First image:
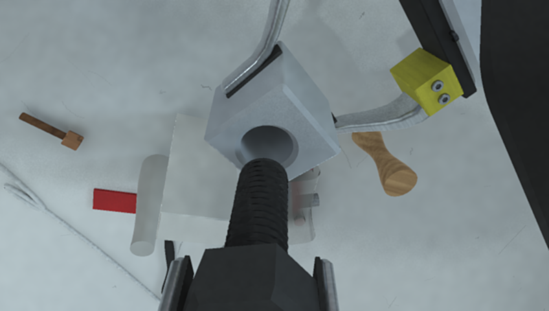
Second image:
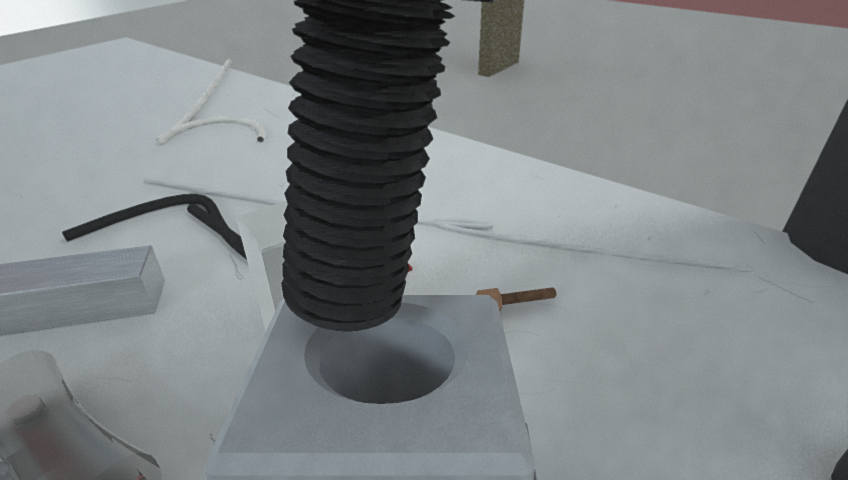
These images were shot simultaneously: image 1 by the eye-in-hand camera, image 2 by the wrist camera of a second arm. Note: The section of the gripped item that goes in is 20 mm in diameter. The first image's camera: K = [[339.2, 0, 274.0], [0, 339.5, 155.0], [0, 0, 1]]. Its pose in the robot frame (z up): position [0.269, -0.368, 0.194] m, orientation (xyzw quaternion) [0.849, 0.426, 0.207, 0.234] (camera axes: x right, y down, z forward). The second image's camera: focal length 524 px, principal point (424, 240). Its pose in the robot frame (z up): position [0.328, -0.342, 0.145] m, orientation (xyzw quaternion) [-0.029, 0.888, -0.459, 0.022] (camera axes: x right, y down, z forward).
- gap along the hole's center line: 4.6 mm
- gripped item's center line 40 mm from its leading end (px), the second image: (371, 40)
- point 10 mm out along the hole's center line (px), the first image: (266, 167)
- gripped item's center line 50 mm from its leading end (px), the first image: (252, 281)
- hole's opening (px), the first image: (266, 150)
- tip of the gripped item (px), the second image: (343, 295)
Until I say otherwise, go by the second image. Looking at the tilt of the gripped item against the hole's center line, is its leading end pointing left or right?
left
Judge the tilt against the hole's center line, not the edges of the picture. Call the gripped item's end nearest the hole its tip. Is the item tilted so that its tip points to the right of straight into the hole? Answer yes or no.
no
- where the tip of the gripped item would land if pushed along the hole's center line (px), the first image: (263, 169)
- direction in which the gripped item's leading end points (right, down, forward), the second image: [-0.16, 0.86, 0.49]
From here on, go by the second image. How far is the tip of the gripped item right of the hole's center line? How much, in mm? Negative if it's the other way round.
-6.4
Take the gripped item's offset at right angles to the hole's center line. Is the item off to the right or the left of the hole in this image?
The left
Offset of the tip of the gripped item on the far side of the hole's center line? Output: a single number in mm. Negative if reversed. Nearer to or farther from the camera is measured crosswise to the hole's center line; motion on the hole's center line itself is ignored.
8.4
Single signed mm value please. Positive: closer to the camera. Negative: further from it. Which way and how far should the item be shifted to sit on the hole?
8.4
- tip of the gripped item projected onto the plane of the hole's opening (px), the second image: (345, 318)
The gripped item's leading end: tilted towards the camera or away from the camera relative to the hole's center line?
away
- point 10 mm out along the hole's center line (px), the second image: (384, 290)
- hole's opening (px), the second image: (387, 345)
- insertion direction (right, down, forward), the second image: [0.00, 0.90, 0.43]
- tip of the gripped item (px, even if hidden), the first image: (263, 177)
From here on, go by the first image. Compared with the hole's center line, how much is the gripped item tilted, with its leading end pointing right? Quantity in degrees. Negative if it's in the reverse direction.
3
